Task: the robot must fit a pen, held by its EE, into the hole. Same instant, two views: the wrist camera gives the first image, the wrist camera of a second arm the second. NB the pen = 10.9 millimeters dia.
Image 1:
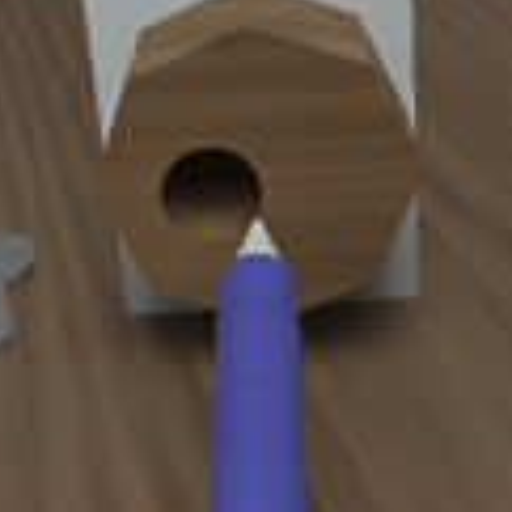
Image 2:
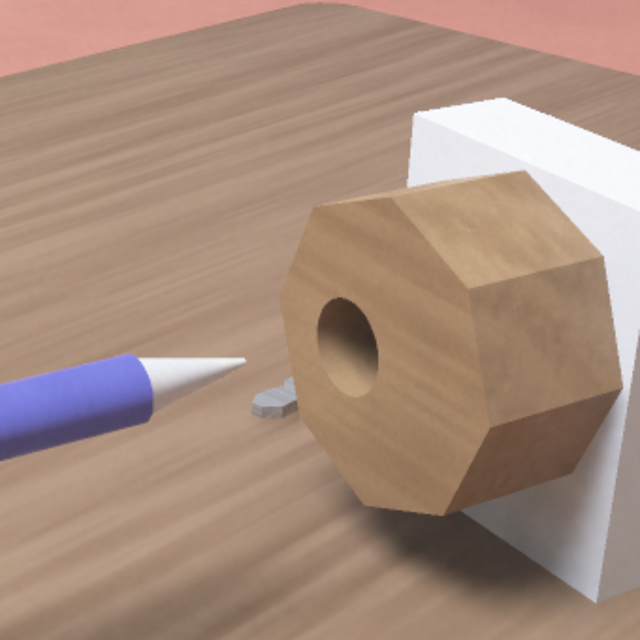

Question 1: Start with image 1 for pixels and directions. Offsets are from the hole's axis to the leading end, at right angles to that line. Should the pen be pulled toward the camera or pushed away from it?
pushed
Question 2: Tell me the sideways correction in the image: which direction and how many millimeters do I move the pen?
Left, 7.7 mm
